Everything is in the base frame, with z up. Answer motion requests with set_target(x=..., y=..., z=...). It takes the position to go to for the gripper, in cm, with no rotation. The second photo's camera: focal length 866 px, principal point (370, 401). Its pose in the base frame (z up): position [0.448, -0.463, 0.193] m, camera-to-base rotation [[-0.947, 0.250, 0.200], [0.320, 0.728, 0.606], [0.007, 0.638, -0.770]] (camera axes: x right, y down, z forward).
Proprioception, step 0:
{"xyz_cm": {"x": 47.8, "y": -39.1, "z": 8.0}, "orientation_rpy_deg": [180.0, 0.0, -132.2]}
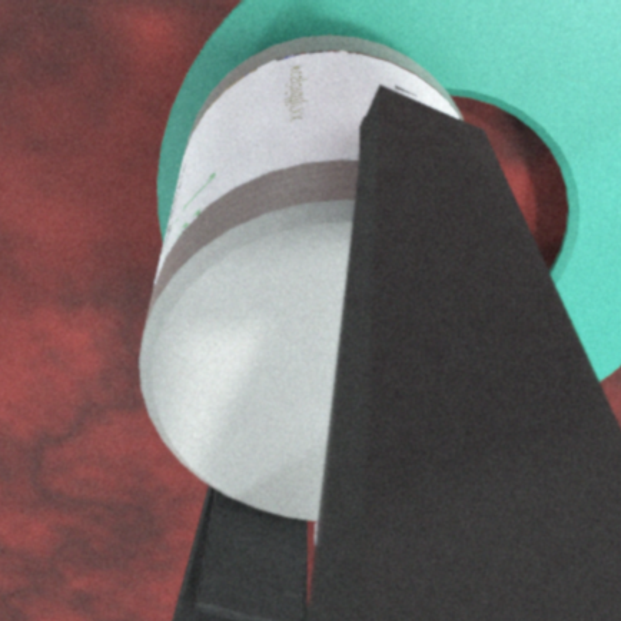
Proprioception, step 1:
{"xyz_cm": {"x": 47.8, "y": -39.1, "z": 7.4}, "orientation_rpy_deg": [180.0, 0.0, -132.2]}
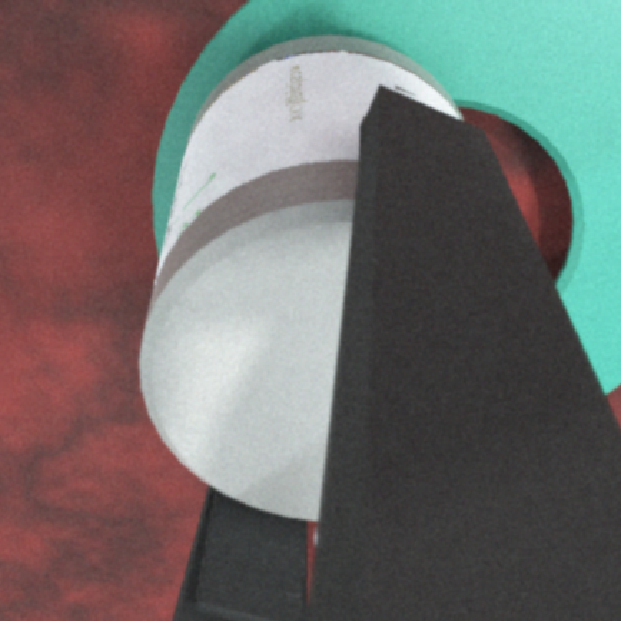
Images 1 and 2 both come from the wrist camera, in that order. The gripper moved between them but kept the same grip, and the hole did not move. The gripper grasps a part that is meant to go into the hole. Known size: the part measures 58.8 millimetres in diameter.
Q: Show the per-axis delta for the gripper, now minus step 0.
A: {"x": 0.0, "y": 0.0, "z": -0.6}
